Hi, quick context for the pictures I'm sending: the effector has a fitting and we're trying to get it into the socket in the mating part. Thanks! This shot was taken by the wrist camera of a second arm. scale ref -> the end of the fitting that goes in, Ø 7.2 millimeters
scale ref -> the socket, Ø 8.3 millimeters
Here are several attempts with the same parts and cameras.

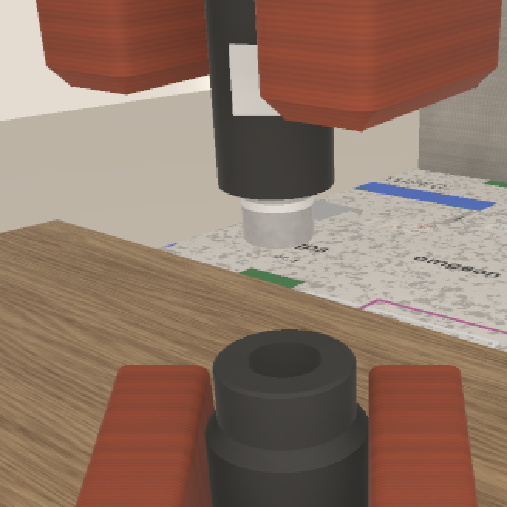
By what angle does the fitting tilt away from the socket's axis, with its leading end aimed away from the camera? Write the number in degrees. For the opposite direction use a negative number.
0.0
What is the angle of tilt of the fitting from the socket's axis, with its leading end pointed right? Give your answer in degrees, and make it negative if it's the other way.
0.0
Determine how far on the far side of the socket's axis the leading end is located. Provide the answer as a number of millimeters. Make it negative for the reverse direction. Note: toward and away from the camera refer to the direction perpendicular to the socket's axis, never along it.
0.0
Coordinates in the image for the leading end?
(279,236)
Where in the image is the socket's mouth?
(284,359)
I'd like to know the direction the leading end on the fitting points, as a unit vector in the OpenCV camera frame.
[0.00, 0.88, 0.47]

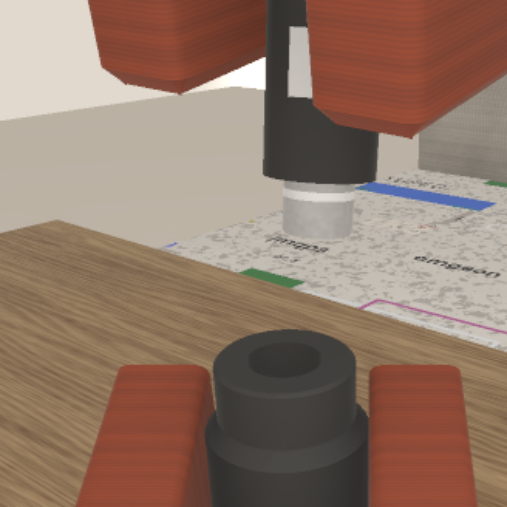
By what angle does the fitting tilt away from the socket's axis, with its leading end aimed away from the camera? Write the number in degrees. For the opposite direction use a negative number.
-9.8
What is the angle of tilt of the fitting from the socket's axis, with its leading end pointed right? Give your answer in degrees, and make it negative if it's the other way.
-4.0
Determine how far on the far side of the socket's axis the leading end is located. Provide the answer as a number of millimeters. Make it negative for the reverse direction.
0.7
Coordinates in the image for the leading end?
(317,232)
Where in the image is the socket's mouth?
(284,359)
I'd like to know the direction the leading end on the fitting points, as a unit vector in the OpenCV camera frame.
[-0.06, 0.95, 0.31]

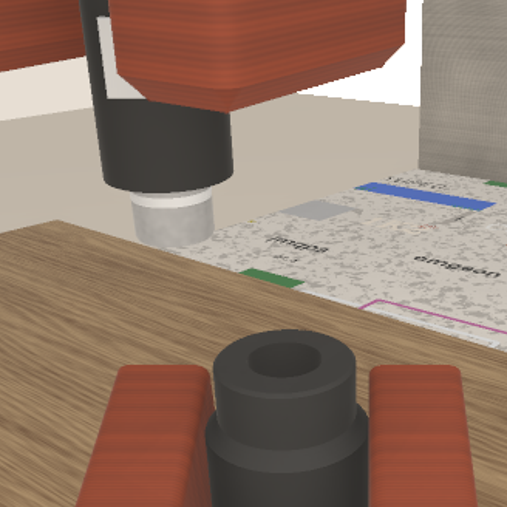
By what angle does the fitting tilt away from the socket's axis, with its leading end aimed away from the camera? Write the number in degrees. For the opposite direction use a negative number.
0.0
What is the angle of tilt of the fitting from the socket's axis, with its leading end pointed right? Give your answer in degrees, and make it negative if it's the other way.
0.0
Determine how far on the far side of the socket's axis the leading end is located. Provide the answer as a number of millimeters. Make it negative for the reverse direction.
-6.5
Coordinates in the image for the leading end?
(175,234)
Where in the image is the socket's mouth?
(284,359)
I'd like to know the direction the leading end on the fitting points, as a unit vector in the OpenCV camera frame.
[0.00, 0.88, 0.47]

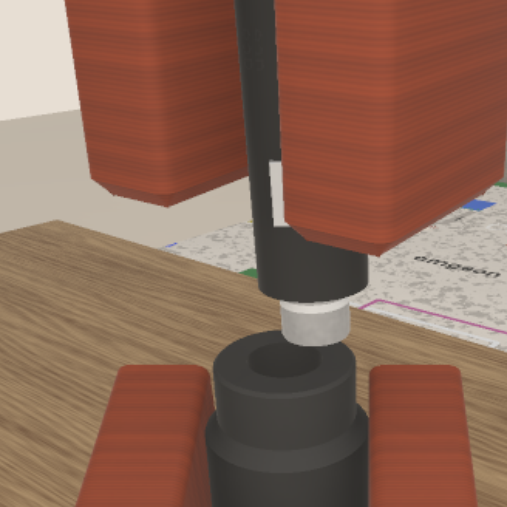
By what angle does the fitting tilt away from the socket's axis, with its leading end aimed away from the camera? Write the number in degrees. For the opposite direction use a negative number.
-3.2
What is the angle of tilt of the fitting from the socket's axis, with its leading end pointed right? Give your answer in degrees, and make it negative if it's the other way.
1.5
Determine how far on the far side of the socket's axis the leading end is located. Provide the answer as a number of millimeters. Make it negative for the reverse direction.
-1.5
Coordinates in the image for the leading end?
(316,333)
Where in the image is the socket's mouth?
(284,359)
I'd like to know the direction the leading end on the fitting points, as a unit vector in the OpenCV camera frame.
[0.03, 0.91, 0.42]

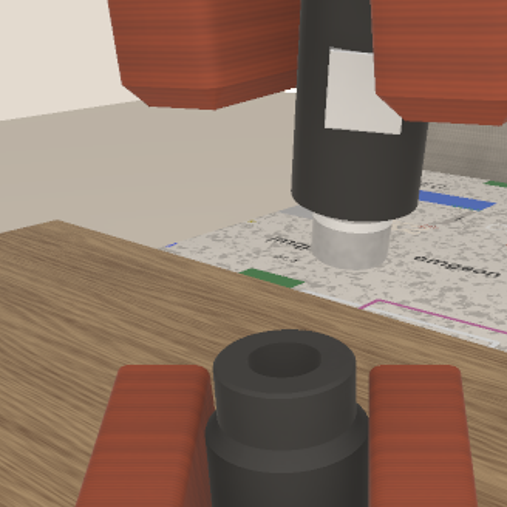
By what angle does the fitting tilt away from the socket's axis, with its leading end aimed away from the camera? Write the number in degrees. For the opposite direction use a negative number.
4.4
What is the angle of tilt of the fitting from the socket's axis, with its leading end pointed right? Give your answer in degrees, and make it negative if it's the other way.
-5.0
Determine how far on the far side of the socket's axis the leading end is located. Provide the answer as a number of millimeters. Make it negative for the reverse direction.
-8.6
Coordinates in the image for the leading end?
(349,253)
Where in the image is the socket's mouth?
(284,359)
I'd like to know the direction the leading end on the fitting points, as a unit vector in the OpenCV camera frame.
[-0.09, 0.84, 0.53]

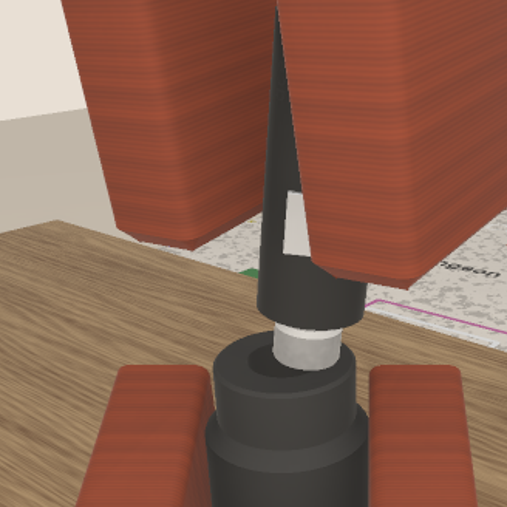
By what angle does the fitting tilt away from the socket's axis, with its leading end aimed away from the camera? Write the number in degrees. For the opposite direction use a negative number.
-1.4
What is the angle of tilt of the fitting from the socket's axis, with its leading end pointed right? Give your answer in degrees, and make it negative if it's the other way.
-6.5
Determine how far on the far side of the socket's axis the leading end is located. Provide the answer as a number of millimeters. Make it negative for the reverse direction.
-0.4
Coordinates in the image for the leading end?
(305,355)
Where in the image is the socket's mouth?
(284,359)
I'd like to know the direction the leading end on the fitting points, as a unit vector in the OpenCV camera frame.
[-0.11, 0.89, 0.44]

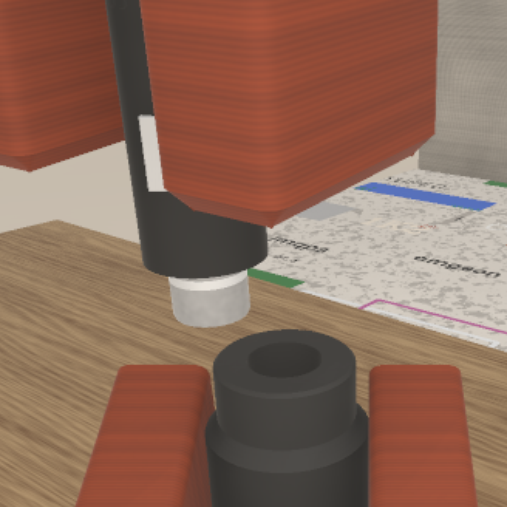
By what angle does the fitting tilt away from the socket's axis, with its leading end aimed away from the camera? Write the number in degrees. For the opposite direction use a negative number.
-1.2
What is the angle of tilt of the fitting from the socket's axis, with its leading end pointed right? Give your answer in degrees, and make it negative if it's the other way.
1.3
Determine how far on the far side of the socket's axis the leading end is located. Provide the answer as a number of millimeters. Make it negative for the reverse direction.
-8.4
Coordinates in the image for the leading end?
(212,312)
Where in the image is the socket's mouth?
(284,359)
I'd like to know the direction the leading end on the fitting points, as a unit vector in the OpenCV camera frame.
[0.02, 0.89, 0.45]

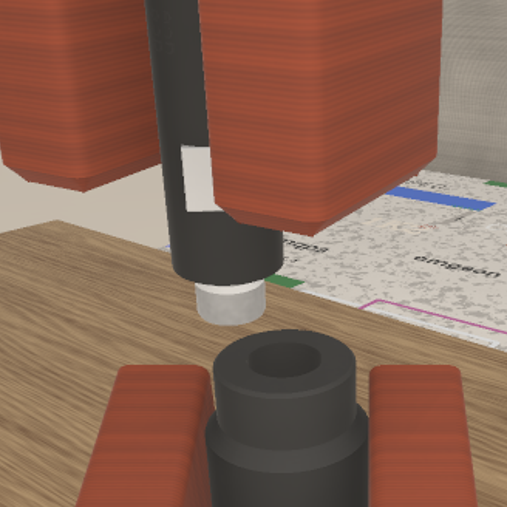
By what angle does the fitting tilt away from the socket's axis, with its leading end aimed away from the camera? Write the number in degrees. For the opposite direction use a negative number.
2.9
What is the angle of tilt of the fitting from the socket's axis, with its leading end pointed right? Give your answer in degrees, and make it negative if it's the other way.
-0.4
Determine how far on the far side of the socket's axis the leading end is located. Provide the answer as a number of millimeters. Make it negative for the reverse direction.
1.0
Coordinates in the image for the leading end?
(231,310)
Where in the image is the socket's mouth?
(284,359)
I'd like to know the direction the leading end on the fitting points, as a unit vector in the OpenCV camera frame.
[-0.01, 0.86, 0.51]
